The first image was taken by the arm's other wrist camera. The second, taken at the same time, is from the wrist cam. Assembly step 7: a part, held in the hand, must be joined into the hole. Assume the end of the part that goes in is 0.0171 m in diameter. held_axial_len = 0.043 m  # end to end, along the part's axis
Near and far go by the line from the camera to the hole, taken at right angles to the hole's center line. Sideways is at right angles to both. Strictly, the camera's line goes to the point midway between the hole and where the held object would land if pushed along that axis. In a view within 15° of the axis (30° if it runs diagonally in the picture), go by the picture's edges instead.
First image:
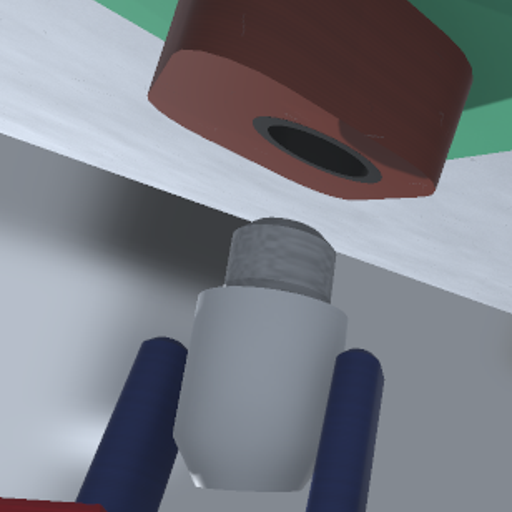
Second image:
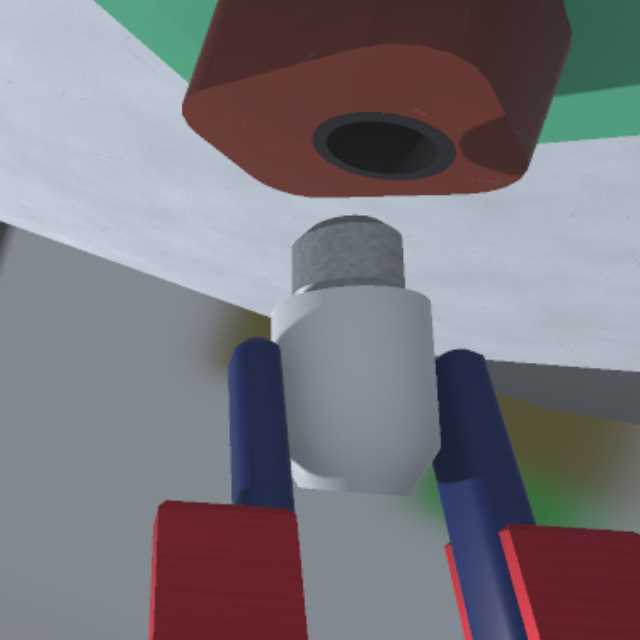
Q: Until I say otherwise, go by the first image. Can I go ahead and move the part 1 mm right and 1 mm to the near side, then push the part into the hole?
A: No. Tilt the part's back end 9° left and 18° to the far side, pivoting on its tip. Then make that move, and push it straight in.
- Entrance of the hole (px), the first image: (319, 153)
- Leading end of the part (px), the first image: (287, 234)
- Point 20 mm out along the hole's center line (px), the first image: (282, 263)
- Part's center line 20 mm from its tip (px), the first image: (271, 345)
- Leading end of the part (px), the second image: (344, 232)
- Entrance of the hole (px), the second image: (379, 149)
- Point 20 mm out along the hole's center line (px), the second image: (340, 262)
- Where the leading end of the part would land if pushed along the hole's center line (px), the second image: (373, 148)
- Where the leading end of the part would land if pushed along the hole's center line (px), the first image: (315, 152)
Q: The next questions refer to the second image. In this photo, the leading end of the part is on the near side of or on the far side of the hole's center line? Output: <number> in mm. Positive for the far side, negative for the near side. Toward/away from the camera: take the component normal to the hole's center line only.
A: 0
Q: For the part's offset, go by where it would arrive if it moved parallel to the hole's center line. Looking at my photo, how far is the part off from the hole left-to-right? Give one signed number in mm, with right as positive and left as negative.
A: -1 mm
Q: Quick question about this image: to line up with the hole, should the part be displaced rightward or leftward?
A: It should be displaced rightward.
